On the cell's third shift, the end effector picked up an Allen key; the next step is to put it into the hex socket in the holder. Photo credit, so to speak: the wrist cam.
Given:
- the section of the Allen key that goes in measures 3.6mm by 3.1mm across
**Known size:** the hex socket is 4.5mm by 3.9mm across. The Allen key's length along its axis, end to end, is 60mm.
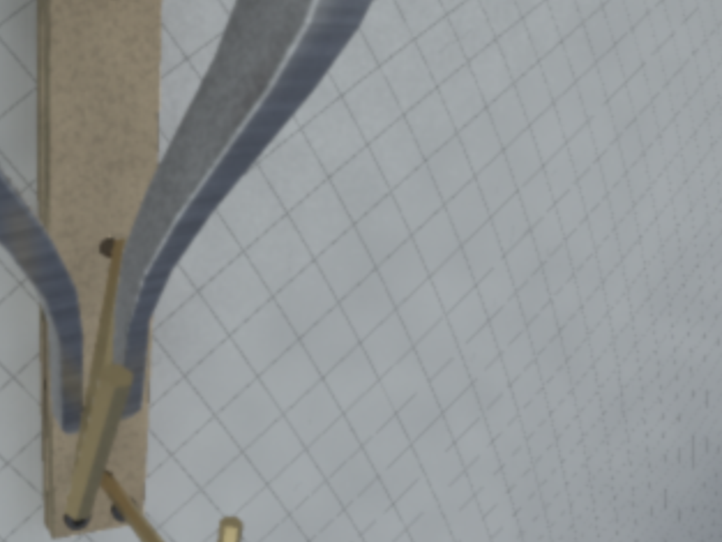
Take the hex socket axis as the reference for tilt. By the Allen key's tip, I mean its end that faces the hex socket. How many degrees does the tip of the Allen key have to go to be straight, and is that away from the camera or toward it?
14°, toward the camera

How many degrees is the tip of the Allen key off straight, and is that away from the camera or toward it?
14°, away from the camera

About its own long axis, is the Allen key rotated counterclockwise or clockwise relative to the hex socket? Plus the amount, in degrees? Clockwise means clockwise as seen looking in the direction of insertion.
Can't tell exactly from this view: somewhere between 23° clockwise and 9° counterclockwise. A closer look or another angle would help.

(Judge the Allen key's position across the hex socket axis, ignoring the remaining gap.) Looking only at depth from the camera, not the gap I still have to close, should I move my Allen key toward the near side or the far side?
Toward the far side.

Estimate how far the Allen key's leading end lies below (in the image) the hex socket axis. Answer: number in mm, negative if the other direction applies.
-1.3

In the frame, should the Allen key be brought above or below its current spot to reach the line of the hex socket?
Below
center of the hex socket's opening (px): (109, 247)
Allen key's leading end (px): (122, 246)
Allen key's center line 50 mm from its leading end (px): (88, 450)
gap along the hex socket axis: 12.2 mm
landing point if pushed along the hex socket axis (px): (99, 235)
